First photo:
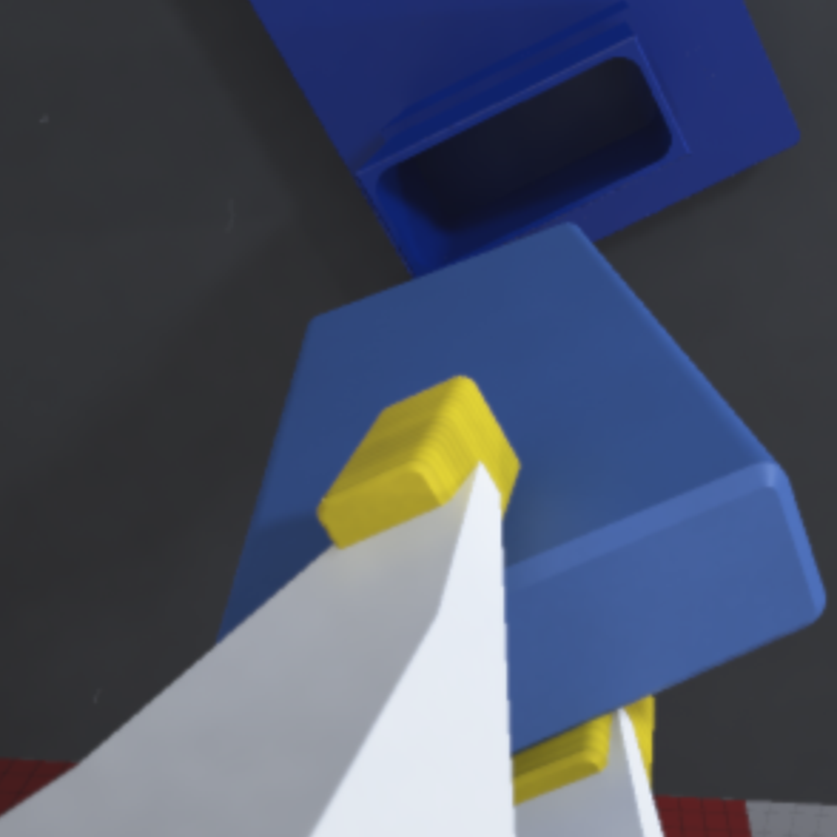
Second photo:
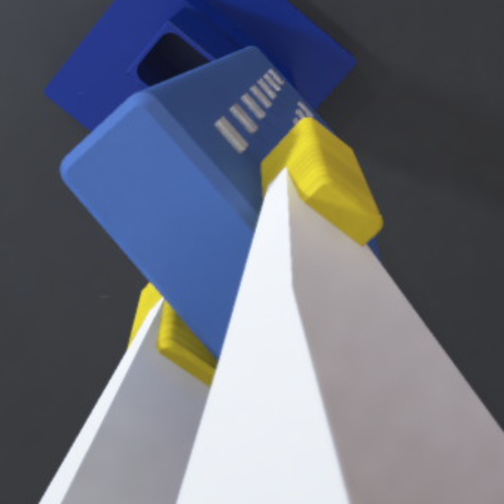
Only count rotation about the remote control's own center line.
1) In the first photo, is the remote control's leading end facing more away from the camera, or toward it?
away
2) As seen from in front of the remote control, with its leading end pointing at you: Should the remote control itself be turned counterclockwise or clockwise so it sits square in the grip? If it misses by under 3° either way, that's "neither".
clockwise
